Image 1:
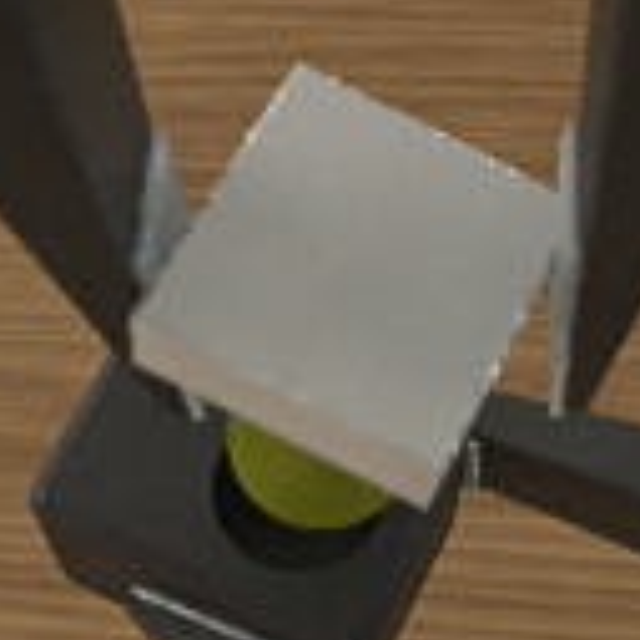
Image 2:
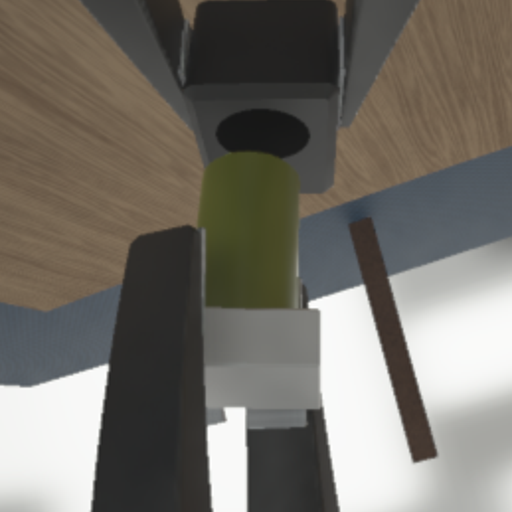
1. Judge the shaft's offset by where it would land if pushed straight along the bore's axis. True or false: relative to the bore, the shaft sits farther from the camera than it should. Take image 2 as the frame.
False
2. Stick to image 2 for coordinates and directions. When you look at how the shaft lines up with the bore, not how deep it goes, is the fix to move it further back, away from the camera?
Yes
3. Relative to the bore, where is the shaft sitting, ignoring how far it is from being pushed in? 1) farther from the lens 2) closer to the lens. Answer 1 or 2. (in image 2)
2
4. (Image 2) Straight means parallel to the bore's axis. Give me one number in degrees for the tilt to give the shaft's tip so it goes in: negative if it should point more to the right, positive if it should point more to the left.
+2°
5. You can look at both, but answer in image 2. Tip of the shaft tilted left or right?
Right
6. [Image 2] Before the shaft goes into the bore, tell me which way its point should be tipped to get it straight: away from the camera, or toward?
Toward
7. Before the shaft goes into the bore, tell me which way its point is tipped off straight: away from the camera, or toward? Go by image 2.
Away
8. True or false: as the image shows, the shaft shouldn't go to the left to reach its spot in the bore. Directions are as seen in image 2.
True
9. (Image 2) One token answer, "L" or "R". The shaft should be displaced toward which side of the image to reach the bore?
R
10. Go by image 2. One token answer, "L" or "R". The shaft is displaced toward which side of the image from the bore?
L
